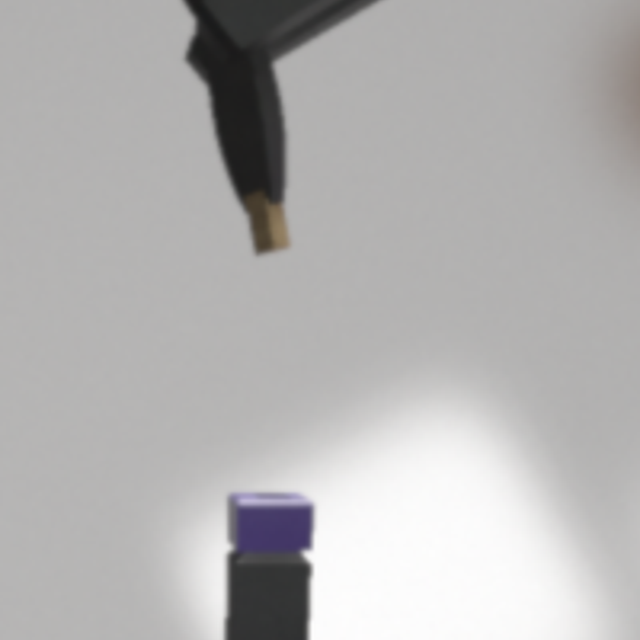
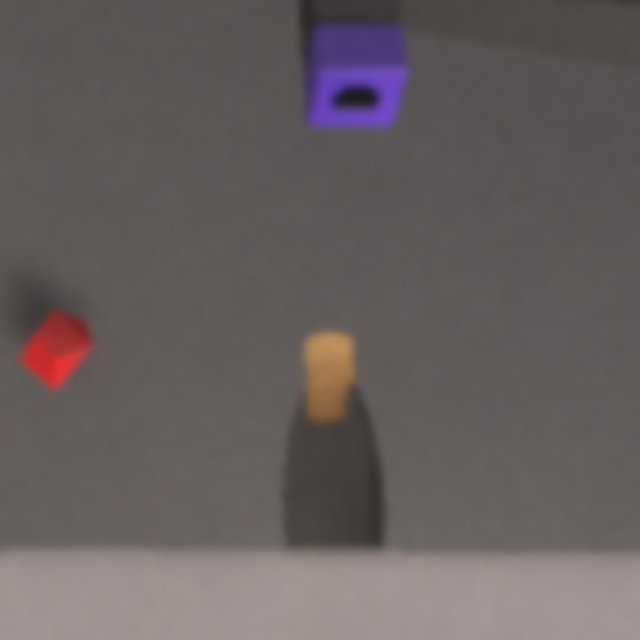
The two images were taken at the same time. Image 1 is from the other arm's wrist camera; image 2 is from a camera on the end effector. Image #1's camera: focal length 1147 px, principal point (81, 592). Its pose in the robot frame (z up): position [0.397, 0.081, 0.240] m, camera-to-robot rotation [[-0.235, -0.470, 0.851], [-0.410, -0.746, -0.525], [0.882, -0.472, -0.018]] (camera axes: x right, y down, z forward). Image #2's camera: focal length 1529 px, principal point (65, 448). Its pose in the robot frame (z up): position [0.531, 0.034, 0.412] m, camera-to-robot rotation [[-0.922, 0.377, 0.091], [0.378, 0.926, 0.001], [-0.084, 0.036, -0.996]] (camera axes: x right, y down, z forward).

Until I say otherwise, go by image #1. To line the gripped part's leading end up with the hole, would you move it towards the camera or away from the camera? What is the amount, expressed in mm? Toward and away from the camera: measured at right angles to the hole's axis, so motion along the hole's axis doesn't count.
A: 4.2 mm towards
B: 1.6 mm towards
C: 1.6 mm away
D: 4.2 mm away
A

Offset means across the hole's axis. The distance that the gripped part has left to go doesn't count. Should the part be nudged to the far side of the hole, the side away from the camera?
No

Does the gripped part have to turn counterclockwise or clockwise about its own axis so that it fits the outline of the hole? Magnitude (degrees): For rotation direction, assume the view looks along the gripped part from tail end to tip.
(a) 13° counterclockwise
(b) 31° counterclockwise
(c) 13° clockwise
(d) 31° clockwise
d
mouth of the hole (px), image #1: (270, 496)
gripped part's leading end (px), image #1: (272, 251)
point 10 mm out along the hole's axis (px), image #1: (272, 404)
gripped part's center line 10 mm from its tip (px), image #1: (255, 158)
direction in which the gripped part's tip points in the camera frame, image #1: [0.22, 0.96, 0.17]
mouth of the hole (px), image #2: (355, 100)
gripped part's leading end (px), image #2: (328, 340)
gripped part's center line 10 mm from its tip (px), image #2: (331, 450)
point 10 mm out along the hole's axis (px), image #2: (363, 185)
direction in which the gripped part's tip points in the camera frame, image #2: [0.01, -0.97, 0.23]
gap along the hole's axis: 26.7 mm
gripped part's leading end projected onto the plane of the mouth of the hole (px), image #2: (311, 98)
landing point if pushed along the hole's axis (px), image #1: (265, 492)

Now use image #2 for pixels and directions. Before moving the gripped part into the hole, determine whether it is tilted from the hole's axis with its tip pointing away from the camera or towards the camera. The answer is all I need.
towards

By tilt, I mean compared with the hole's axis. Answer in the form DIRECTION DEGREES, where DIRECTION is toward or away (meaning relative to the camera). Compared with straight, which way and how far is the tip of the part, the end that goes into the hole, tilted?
toward 12
